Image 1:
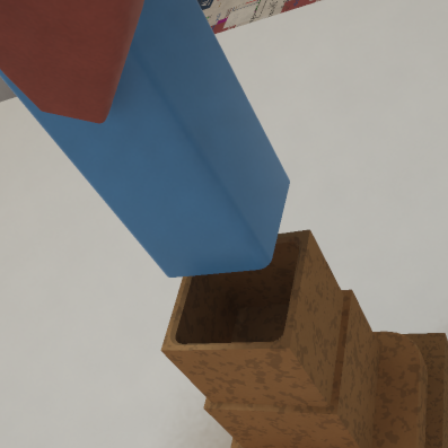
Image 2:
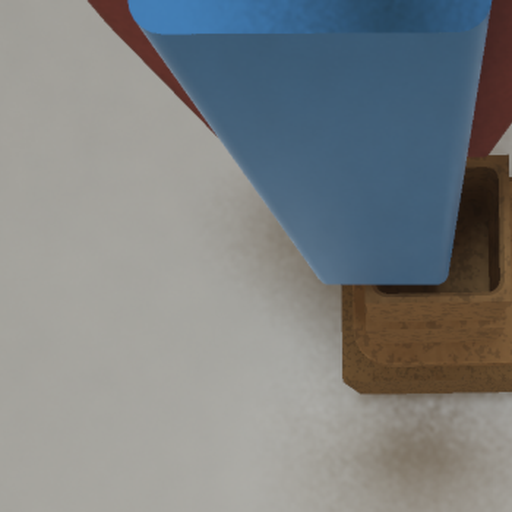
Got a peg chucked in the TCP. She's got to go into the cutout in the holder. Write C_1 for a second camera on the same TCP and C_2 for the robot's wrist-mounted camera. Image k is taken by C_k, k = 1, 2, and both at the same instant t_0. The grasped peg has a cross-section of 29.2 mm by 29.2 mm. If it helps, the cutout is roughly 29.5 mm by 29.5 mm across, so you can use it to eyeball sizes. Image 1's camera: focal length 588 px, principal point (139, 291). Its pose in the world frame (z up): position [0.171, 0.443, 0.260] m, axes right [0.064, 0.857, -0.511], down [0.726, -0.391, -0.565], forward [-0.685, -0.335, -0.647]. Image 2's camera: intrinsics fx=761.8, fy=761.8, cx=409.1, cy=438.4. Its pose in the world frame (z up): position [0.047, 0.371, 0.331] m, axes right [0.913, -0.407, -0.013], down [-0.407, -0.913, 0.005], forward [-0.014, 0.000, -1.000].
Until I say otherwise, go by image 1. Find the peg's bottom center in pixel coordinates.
(226, 227)
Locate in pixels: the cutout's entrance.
(234, 290)
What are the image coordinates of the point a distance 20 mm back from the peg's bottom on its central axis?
(189, 172)
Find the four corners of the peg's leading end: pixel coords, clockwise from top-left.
(191, 194), (291, 175), (269, 268), (162, 278)
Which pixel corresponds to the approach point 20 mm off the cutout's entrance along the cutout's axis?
(199, 241)
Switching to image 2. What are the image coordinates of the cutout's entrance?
(436, 229)
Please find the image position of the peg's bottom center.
(382, 218)
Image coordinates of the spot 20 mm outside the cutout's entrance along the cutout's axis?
(439, 203)
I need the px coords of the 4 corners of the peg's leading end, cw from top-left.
(316, 152), (449, 151), (448, 284), (316, 284)
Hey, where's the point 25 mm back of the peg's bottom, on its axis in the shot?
(375, 182)
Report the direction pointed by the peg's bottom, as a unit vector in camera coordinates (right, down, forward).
[0.02, -0.02, 1.00]
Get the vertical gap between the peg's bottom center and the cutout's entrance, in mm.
10.5
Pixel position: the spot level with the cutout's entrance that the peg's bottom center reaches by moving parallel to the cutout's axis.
(384, 231)
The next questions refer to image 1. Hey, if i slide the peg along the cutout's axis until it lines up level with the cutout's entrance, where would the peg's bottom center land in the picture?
(243, 252)
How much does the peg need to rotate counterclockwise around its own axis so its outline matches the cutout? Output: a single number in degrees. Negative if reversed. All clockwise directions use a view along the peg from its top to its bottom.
1.1
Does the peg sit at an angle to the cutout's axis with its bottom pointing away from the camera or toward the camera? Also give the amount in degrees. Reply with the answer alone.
0.7 deg toward
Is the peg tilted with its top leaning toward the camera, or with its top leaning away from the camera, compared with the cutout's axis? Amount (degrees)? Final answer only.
0.7 deg away
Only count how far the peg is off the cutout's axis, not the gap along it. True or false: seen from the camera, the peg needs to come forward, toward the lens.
True
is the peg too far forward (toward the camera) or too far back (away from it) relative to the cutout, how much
too far back, 9.8 mm
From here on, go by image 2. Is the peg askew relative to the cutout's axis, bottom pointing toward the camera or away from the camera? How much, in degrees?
0.6 deg away
